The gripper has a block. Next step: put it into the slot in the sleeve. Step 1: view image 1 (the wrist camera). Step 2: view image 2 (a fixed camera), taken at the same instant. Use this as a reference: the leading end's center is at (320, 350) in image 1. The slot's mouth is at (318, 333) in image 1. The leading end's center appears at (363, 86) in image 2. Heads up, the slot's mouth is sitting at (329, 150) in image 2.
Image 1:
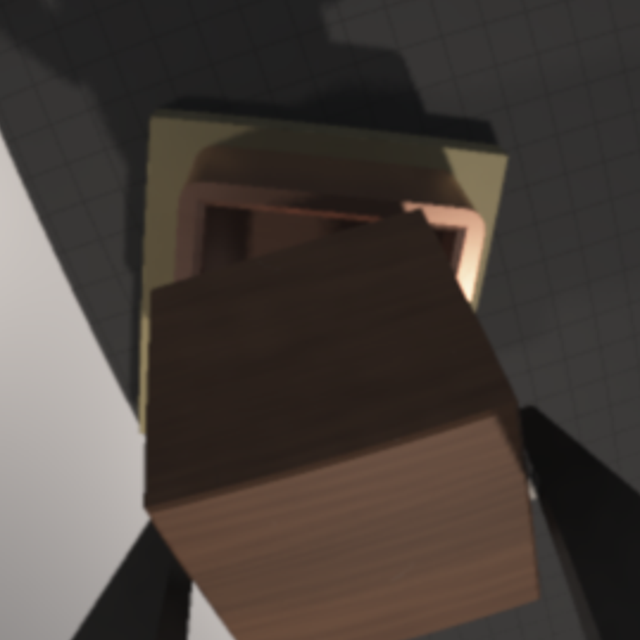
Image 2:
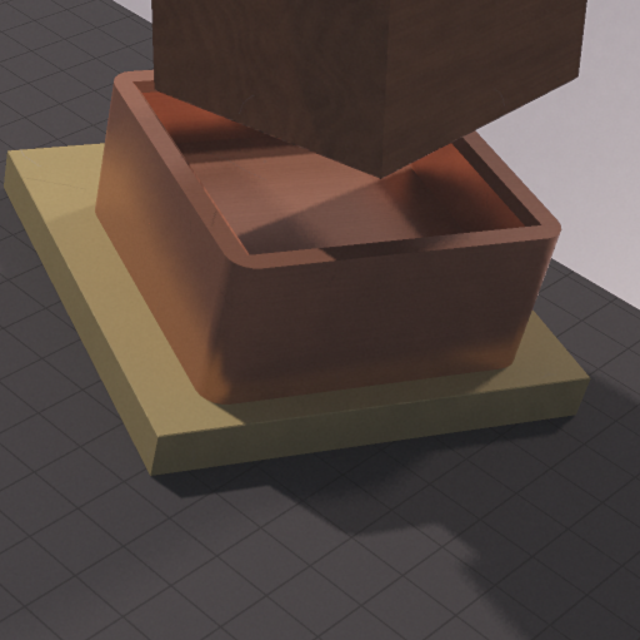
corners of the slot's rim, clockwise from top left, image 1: (204, 207), (459, 233), (415, 441), (190, 422)
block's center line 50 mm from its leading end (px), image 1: (365, 545)
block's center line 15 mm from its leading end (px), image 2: (366, 5)
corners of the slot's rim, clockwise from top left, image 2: (143, 85), (393, 68), (529, 220), (252, 248)
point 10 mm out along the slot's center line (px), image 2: (340, 103)
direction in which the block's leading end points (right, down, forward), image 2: [0.07, 0.84, 0.55]
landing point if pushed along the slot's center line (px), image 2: (343, 164)
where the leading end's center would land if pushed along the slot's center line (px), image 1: (317, 314)
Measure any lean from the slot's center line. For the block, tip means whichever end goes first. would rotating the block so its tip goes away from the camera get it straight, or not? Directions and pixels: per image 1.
yes
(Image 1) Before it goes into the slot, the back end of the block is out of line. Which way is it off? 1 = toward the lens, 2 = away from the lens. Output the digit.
2
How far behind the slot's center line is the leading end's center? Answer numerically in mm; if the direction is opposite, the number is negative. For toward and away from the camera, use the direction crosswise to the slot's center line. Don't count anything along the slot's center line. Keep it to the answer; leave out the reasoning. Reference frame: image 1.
-5.0
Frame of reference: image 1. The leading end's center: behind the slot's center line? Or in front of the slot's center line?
in front
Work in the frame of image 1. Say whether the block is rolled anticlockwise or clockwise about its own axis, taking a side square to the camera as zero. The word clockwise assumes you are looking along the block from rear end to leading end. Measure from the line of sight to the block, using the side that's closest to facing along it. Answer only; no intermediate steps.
anticlockwise
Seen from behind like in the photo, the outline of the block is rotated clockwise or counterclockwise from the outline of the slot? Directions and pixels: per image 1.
counterclockwise
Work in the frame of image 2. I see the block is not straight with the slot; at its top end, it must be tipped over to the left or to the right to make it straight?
It must be tipped to the right.
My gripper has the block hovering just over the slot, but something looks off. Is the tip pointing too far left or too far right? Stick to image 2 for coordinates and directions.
Too far right.
